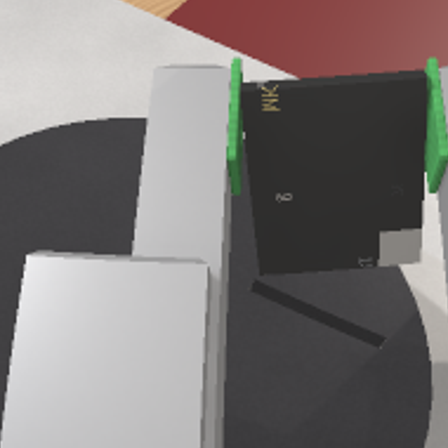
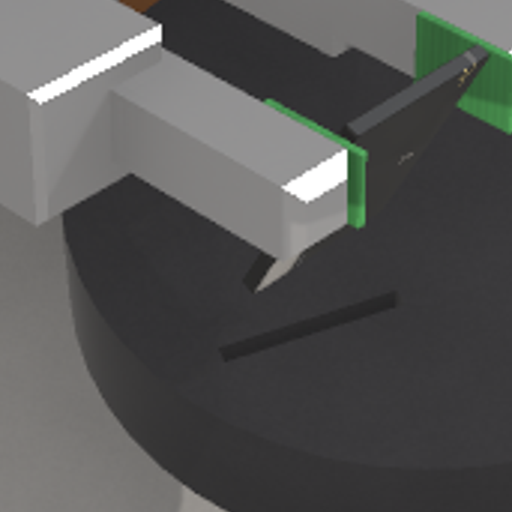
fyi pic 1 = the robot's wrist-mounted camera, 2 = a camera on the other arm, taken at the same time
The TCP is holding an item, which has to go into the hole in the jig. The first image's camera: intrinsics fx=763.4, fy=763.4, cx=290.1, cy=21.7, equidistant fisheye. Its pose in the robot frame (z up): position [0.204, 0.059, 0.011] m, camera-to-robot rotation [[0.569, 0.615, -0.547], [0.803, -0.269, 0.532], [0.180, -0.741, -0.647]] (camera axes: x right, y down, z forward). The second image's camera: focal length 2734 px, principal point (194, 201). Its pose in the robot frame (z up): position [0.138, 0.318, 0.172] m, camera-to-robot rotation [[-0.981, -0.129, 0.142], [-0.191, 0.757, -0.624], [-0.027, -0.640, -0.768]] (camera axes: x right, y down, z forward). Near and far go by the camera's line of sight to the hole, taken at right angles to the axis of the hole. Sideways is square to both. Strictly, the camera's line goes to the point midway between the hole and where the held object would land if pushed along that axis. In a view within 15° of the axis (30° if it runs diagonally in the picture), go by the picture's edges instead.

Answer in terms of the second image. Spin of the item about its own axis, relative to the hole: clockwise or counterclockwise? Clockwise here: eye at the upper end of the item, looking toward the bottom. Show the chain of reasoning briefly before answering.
Across its bottom, its midline runs from (307, 239) to (318, 252)
Matched to the hole, that would run from (309, 238) to (315, 253)
So it's rolled about 24° counterclockwise
Answer: Counterclockwise
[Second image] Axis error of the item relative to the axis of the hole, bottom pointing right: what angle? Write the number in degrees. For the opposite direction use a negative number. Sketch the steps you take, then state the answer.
Bottom at (312, 246)
30 mm back along its center line: (412, 99)
If it were straight, that would be at (314, 78)
The difference has a component of 98.6 px right
At about 8.91 px/mm, that's 98.6 / 8.91 = 11.1 mm
Its upper end leans asin(11.1 / 30) = 22° that way, so its bottom points left
Answer: -22
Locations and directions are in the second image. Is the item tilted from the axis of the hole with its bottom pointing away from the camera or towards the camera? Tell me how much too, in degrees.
2° away
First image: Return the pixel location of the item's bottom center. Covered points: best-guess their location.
(340, 266)
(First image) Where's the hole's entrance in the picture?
(317, 314)
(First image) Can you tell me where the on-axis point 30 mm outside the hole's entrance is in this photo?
(363, 215)
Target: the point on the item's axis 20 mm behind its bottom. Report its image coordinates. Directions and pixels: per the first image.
(336, 157)
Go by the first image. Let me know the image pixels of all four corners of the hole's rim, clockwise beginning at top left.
(253, 278), (386, 337), (381, 349), (247, 289)
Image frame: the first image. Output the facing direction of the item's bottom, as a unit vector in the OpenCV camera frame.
[0.06, 0.91, 0.41]
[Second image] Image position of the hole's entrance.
(311, 326)
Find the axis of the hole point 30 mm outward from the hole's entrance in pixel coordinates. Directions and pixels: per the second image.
(313, 170)
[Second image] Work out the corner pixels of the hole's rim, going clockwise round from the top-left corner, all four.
(217, 347), (397, 290), (404, 304), (224, 362)
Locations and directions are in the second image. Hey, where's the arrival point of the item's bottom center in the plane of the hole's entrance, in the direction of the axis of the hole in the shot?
(311, 326)
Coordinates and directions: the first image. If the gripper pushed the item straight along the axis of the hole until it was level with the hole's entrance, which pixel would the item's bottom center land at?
(317, 314)
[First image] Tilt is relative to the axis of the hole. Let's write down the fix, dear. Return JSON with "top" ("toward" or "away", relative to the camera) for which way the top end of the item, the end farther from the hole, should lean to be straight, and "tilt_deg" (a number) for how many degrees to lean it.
{"top": "toward", "tilt_deg": 11}
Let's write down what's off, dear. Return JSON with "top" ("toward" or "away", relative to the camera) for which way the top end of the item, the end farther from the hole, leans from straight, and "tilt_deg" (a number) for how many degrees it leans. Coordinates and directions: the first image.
{"top": "away", "tilt_deg": 11}
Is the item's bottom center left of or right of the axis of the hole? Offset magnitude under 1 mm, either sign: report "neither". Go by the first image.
neither
